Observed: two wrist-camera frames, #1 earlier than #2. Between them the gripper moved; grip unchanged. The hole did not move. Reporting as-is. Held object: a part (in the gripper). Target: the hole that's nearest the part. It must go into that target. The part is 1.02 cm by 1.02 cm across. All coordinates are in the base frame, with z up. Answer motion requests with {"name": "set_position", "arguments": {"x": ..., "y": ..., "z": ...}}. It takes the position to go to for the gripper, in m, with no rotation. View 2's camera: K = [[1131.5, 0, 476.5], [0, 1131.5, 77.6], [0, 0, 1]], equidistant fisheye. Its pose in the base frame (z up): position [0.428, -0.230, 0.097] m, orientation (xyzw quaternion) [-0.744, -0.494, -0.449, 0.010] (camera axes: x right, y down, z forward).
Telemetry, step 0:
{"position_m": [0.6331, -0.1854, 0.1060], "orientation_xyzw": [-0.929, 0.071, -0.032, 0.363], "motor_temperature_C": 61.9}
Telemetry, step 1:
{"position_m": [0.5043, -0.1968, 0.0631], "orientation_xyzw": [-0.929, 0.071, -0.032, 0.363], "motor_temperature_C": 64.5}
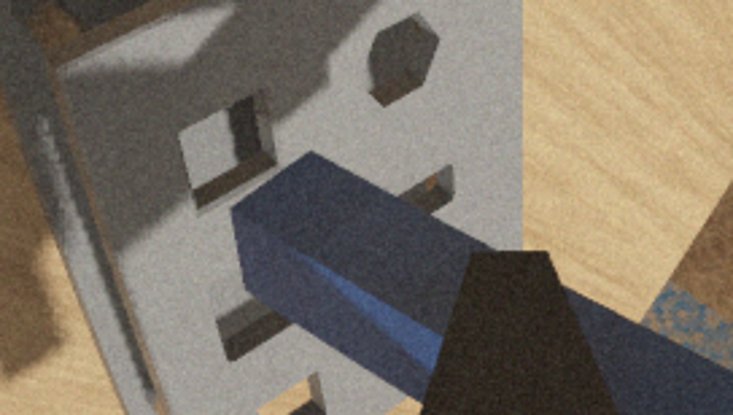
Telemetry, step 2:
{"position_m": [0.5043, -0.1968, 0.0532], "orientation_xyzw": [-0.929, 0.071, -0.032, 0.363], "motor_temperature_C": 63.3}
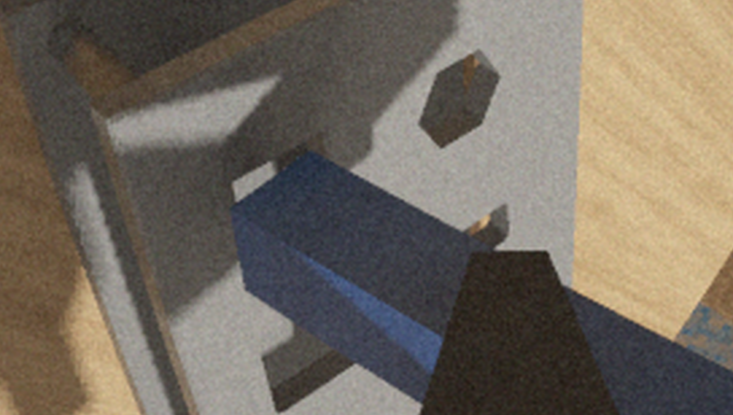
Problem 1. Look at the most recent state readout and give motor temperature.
63.3 C
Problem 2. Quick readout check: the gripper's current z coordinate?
0.0532 m
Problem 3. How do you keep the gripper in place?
{"name": "set_position", "arguments": {"x": 0.5043, "y": -0.1968, "z": 0.0532}}
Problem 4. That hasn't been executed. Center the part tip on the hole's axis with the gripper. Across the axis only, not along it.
{"name": "set_position", "arguments": {"x": 0.5079, "y": -0.1931, "z": 0.0532}}
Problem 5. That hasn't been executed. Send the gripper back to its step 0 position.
{"name": "set_position", "arguments": {"x": 0.6331, "y": -0.1854, "z": 0.1060}}
